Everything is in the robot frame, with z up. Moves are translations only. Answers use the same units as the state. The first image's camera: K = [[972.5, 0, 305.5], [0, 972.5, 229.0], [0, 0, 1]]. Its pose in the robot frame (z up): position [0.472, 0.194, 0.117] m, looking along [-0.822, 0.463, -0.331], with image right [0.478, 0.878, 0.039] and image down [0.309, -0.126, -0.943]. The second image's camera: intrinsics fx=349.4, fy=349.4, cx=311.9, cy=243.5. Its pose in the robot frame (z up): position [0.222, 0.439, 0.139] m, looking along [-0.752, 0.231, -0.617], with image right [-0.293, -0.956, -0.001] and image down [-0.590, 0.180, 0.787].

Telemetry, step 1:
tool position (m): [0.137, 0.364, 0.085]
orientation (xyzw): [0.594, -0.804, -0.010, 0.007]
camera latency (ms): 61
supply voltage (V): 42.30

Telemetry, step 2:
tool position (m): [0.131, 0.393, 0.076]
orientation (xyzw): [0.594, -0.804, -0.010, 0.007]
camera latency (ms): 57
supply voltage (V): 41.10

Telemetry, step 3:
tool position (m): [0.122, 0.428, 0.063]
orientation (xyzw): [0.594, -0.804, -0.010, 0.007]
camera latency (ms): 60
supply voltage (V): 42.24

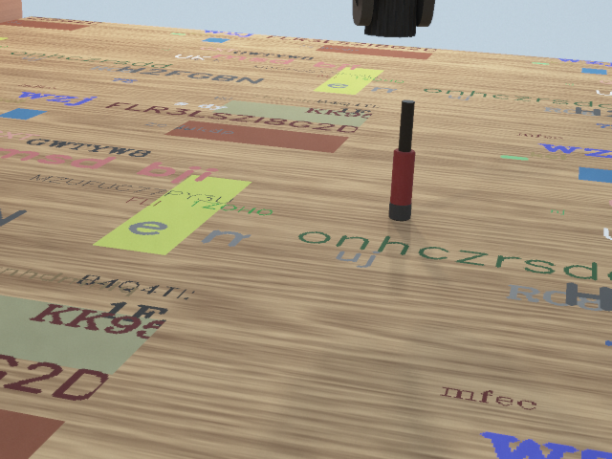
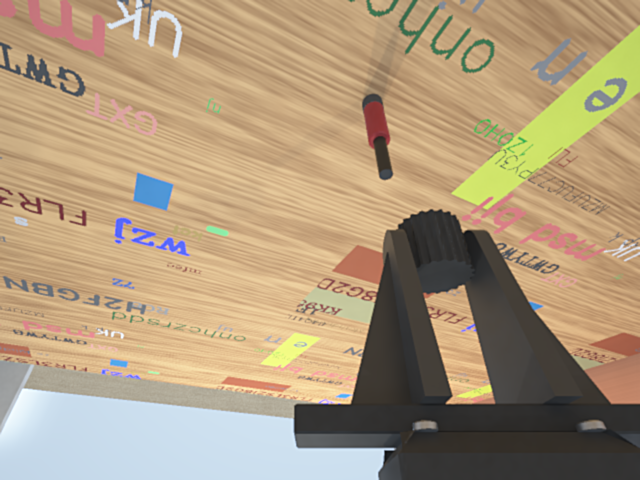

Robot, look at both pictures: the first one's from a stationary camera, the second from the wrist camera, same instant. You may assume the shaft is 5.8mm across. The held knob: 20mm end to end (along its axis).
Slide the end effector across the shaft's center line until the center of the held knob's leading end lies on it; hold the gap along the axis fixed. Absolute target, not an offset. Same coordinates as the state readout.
[0.125, 0.438, 0.063]
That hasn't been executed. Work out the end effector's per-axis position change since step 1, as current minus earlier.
[-0.015, 0.064, -0.022]
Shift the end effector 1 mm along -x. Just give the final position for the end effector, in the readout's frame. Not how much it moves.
[0.121, 0.428, 0.063]
